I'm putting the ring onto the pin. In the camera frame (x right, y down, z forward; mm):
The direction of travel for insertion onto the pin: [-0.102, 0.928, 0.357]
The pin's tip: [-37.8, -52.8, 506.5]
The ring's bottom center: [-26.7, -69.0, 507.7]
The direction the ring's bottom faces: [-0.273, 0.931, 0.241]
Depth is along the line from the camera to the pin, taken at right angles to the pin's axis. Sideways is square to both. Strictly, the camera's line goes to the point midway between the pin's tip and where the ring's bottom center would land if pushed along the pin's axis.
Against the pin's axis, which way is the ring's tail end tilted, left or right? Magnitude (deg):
10.3° right
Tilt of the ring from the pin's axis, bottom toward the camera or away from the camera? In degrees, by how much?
6.0° toward
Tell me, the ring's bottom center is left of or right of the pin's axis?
right
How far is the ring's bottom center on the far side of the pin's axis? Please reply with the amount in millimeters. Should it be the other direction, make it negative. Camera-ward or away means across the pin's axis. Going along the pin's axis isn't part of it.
+6.5
